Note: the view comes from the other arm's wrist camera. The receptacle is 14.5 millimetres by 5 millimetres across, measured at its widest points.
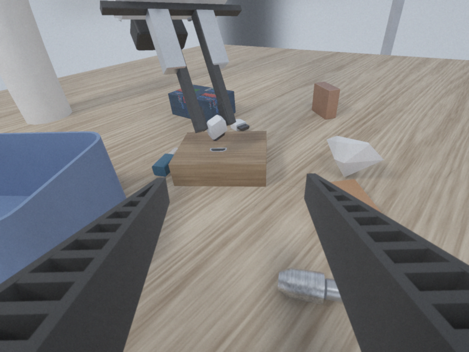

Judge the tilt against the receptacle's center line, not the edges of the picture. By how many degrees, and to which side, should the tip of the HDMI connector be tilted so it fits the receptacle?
5.5° to the left

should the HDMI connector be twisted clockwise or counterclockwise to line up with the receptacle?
clockwise

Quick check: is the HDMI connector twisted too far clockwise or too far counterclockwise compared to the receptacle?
counterclockwise

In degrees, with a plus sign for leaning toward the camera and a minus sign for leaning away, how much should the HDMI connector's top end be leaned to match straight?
-34.1°

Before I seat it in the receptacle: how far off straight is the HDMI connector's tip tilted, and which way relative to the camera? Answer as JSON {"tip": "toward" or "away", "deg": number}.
{"tip": "away", "deg": 34.1}
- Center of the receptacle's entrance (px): (218, 149)
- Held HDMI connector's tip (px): (219, 136)
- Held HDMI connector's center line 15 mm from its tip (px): (216, 128)
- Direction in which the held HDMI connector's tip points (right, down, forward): [0.09, 0.34, 0.94]
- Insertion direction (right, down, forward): [0.07, 0.81, 0.58]
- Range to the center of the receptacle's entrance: 25.4 cm
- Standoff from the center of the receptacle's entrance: 13 mm
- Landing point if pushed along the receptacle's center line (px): (220, 148)
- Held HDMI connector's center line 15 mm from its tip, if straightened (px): (217, 121)
